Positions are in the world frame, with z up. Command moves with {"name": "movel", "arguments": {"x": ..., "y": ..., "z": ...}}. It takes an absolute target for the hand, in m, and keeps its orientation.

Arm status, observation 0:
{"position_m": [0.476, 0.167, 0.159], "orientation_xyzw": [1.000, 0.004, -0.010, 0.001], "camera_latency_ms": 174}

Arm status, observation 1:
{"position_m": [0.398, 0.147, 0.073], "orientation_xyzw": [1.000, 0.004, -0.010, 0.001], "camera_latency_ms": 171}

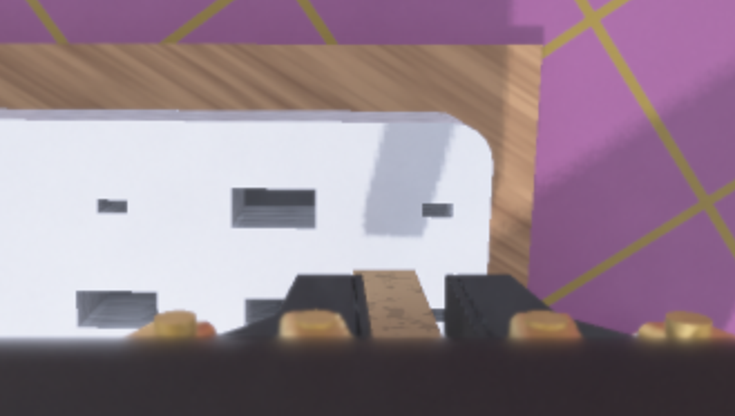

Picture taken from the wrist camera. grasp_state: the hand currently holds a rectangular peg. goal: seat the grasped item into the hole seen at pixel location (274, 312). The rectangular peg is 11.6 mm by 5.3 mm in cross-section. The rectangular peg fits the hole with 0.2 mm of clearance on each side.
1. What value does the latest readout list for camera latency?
171 ms
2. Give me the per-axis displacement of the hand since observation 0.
[-0.078, -0.020, -0.086]
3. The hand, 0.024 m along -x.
{"name": "movel", "arguments": {"x": 0.374, "y": 0.147, "z": 0.073}}
